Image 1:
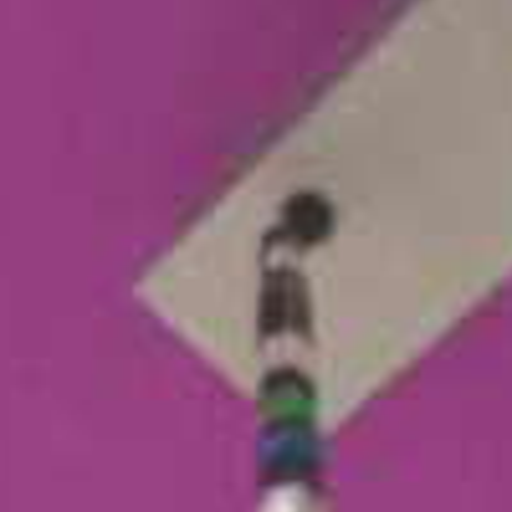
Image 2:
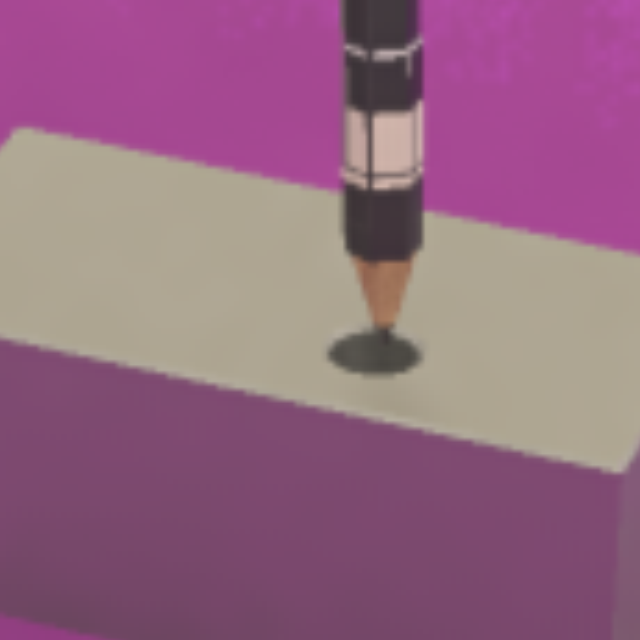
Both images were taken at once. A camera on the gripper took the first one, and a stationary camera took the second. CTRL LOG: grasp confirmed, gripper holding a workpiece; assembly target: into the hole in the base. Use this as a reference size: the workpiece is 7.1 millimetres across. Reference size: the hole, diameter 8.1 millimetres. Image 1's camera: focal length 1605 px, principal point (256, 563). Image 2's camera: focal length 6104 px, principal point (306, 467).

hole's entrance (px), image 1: (307, 220)
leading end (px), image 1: (280, 222)
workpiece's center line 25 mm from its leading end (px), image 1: (283, 294)
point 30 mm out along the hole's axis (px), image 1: (282, 306)
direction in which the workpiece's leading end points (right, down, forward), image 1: [0.00, -0.55, 0.84]
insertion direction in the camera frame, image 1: [0.13, -0.54, 0.83]
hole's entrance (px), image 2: (374, 349)
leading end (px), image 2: (384, 344)
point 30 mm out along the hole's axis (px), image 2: (385, 49)
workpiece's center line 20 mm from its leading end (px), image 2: (382, 133)
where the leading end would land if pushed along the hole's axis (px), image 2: (383, 369)
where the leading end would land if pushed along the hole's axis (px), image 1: (282, 215)
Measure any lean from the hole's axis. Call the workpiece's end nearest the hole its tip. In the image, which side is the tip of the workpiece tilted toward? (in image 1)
Left
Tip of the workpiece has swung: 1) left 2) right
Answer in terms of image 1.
1
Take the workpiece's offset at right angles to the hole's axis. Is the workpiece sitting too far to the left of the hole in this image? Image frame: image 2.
No
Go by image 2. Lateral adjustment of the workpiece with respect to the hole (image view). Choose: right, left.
Left
